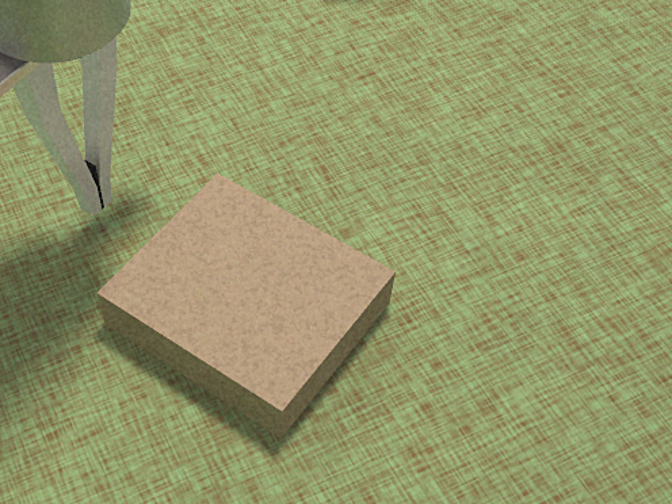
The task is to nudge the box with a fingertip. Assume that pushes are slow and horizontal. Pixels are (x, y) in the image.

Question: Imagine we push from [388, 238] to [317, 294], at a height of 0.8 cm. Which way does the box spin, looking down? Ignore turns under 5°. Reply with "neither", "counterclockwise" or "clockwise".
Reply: clockwise

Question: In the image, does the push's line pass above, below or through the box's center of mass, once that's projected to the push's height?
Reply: Below it
